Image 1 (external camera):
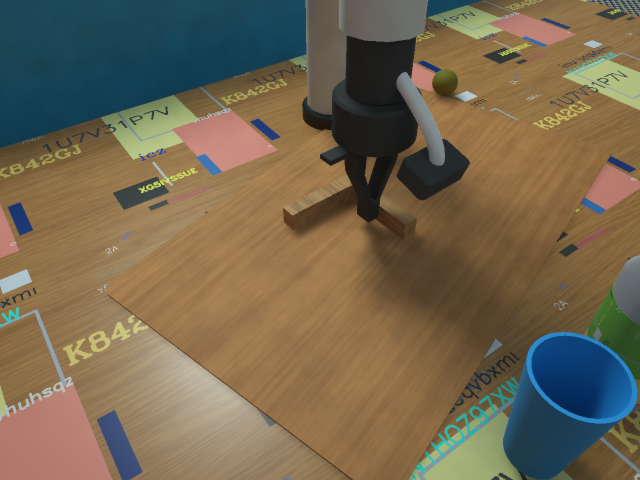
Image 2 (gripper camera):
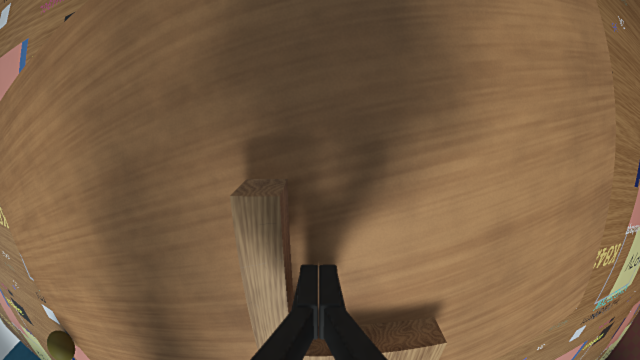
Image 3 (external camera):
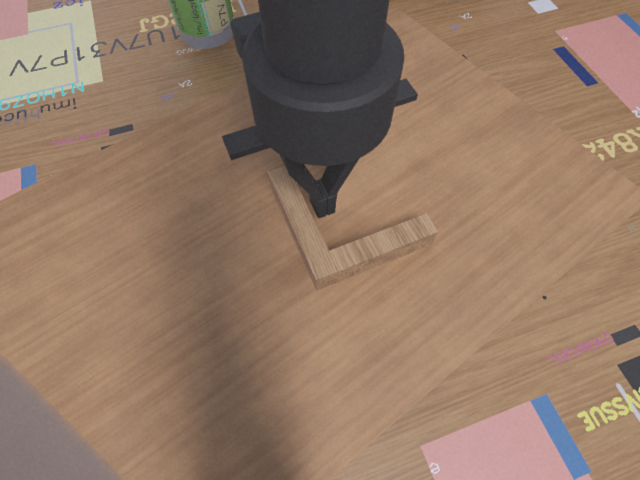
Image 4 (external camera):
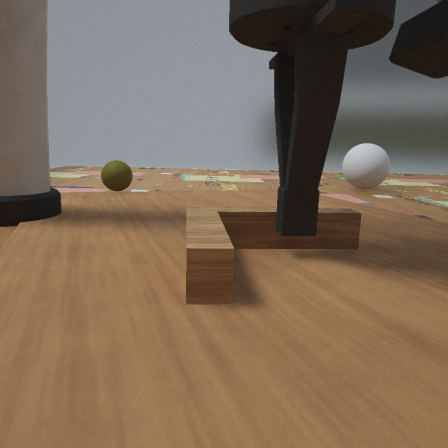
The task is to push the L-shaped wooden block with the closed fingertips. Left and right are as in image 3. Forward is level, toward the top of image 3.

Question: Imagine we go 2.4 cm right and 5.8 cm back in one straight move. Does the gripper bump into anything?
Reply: Yes
